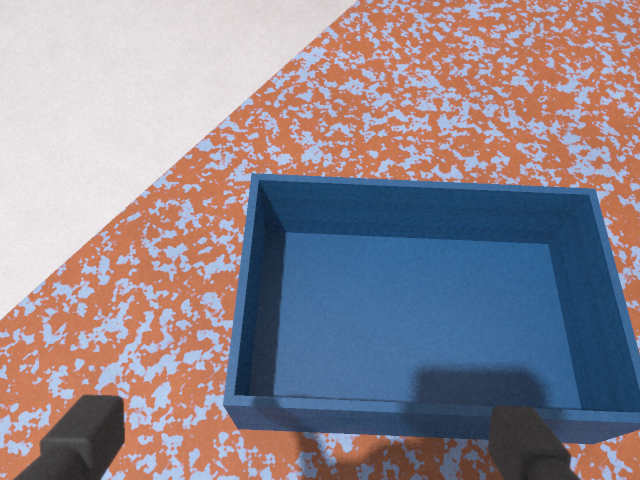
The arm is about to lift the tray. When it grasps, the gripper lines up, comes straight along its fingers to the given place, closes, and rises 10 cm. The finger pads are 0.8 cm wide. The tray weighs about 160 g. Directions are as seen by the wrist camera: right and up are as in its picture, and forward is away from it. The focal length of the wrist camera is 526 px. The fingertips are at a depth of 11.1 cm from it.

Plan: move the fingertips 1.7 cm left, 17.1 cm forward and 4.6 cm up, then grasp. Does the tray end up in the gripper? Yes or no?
Yes
